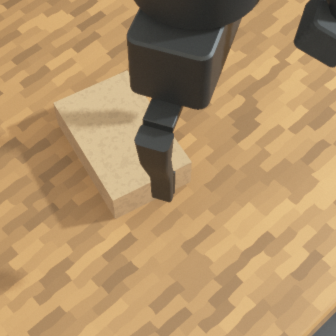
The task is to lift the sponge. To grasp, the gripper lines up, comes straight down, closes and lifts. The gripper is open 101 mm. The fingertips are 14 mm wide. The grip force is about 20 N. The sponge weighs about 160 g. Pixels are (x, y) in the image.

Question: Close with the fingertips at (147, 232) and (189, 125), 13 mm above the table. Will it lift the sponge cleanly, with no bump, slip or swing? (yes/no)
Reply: no
